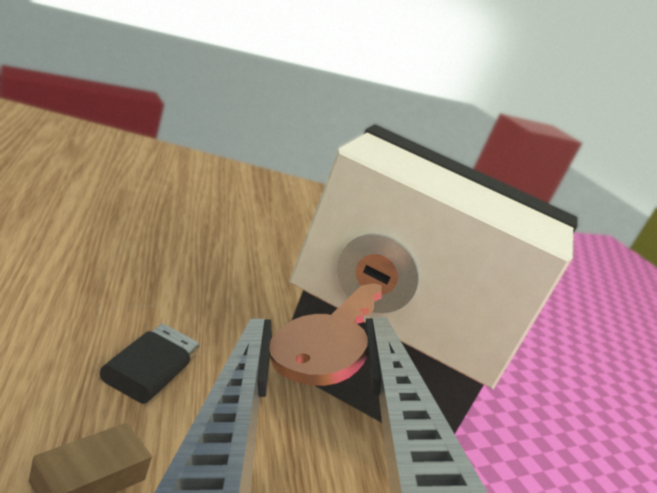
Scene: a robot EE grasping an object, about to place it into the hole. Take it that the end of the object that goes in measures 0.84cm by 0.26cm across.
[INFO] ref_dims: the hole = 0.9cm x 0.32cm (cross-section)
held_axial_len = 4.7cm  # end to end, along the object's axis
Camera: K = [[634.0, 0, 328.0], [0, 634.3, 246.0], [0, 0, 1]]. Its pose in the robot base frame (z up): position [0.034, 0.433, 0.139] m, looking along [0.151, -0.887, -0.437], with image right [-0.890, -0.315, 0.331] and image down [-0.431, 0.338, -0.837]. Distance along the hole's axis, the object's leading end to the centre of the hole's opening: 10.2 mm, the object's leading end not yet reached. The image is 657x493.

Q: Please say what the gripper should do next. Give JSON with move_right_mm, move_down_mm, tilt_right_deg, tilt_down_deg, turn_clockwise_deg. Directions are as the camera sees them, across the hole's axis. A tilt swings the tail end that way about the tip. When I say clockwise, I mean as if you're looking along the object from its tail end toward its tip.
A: {"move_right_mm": -3.4, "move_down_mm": 0.1, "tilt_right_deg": 12, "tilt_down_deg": -9, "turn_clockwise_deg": 19}

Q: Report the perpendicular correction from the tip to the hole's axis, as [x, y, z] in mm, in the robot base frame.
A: [3.1, -0.1, -1.3]

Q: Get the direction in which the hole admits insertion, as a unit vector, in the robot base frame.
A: [-0.04, -1.00, 0.00]

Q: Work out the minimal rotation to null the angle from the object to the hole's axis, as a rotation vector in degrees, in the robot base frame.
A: [12, 0, 8]

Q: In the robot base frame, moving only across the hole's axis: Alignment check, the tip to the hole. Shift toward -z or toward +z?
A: -z

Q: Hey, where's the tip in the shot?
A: x=377, y=287

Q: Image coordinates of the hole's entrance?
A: x=376, y=274

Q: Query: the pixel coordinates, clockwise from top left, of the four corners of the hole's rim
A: x=366, y=264, x=390, y=276, x=387, y=285, x=362, y=272

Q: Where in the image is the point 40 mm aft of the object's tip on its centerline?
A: x=306, y=360

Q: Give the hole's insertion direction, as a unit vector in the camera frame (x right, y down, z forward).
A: [0.35, -0.32, 0.88]

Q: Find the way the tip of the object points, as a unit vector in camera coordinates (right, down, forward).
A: [0.53, -0.43, 0.73]

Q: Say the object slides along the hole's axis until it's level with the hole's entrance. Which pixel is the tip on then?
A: x=386, y=275
